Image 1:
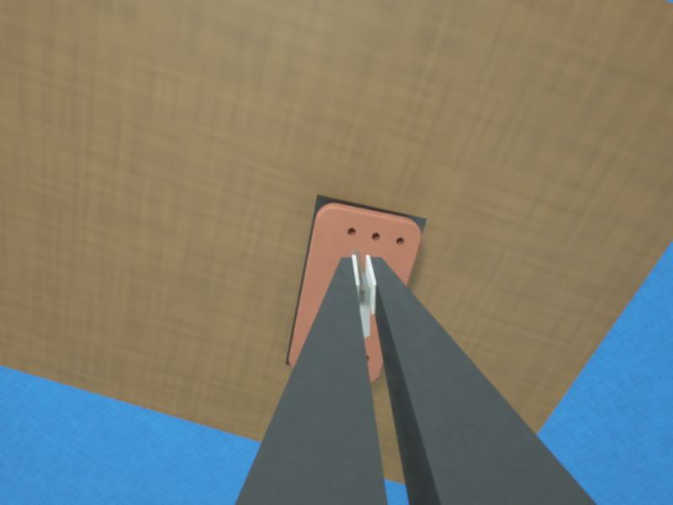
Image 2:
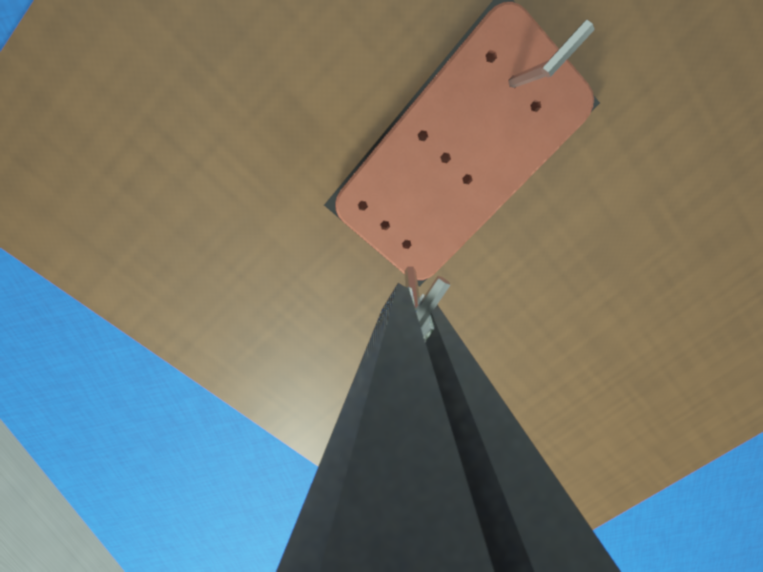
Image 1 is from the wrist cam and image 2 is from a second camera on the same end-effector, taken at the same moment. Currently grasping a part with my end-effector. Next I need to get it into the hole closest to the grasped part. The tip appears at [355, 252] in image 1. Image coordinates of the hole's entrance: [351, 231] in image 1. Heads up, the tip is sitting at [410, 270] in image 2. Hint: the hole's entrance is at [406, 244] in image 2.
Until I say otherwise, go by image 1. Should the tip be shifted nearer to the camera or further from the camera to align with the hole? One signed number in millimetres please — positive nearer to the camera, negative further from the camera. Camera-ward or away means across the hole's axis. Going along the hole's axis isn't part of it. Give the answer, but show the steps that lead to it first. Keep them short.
Image 1: tip at [355, 252], hole at [351, 231]
Image 2: tip at [410, 270], hole at [406, 244]
Let g be the gap along the axis, d the offset away from image 1's camera, and s the offset to the right in image 1
s ≈ 0.3 mm
In image 1 it looks 8.3 mm out along the axis: 0.3 g + 0.95 d = 8.3
In image 2 it looks 8.9 mm out along the axis: 0.26 g - 0.79 d - 0.56 s = 8.9
Solving: g = 31.3 mm, d = -1.2 mm
Answer: -1.2
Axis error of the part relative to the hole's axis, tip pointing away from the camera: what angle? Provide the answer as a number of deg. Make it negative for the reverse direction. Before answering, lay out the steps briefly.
If it were straight, the part would be seen about 21° from end-on
It's seen about 19° from end-on
Its back end leans 21 - 19 = 2° nearer to the camera, so its tip points further from the camera
Answer: 2
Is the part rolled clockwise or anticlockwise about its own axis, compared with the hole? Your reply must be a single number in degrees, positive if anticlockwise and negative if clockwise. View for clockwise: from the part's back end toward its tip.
12
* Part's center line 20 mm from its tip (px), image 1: [359, 271]
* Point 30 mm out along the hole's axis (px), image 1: [354, 254]
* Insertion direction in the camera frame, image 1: [0.00, -0.36, 0.93]
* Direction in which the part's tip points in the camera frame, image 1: [-0.01, -0.32, 0.95]
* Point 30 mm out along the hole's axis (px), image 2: [412, 267]
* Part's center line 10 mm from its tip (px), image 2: [411, 281]
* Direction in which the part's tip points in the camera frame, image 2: [0.03, -0.39, 0.92]
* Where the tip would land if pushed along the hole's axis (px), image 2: [404, 246]
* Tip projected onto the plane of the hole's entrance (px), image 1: [352, 229]
